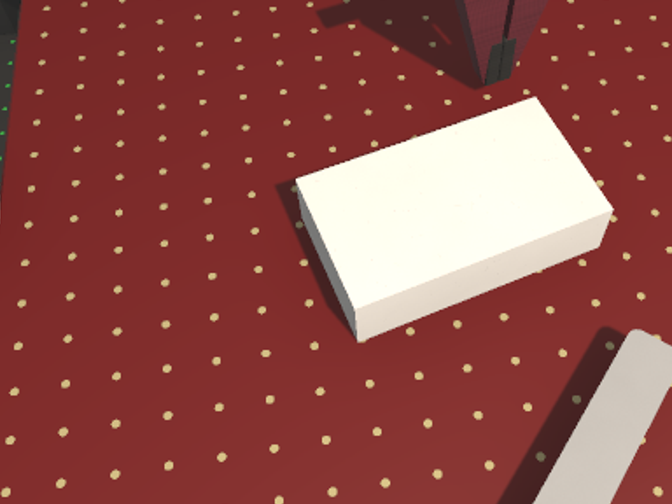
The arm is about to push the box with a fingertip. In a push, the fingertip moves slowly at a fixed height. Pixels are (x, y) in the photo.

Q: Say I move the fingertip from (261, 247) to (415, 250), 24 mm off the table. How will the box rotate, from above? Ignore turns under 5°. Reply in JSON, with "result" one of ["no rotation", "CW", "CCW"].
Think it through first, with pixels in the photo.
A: In the photo, it goes mostly right.
The center of mass is at (450, 213). Projected to the push's height, it's at (451, 205).
The push's line passes below the center of mass.
Pushing right, below the center of mass, turns it counterclockwise.
Answer: {"result": "CCW"}
